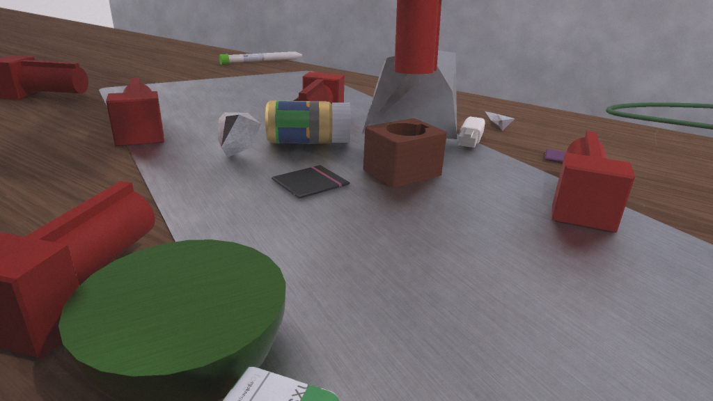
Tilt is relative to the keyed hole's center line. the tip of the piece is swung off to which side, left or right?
right
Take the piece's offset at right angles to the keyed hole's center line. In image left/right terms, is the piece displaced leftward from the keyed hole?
No
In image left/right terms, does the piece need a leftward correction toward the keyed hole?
Yes
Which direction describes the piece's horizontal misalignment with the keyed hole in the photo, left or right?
Right
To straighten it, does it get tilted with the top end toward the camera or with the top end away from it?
Top toward
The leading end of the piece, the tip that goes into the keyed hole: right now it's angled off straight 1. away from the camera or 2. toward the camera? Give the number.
2
